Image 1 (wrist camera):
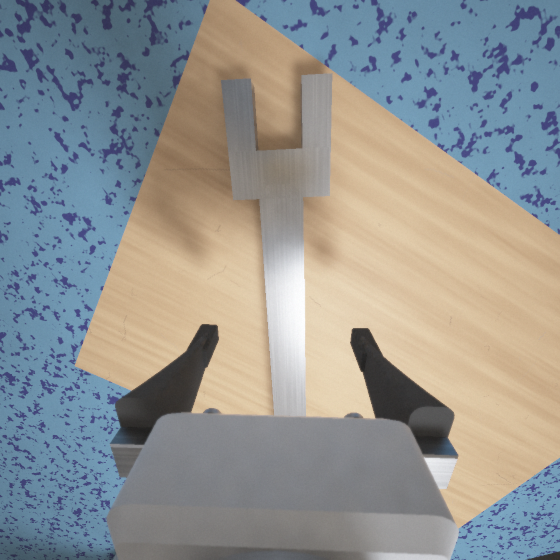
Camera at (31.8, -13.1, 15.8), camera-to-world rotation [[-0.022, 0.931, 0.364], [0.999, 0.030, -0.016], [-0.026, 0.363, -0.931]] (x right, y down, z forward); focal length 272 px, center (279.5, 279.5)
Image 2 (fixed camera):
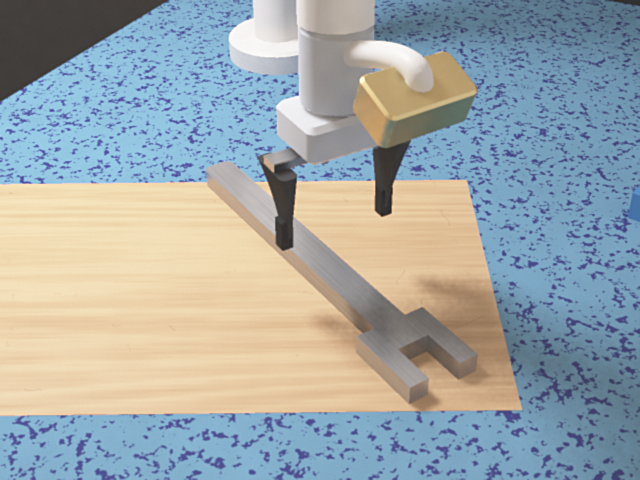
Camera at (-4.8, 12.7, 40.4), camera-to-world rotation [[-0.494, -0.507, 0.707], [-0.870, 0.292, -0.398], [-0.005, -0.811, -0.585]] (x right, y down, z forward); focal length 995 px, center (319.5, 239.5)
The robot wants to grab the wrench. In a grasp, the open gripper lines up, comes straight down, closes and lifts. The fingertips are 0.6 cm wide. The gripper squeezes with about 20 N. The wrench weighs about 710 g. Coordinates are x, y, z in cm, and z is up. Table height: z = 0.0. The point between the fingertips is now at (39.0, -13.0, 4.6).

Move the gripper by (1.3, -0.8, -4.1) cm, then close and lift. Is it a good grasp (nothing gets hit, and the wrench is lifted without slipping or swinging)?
Yes.

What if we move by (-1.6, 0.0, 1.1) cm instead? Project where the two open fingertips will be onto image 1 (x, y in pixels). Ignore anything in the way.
(210, 314) and (360, 317)

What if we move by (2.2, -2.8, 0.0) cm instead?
(166, 367) and (289, 370)
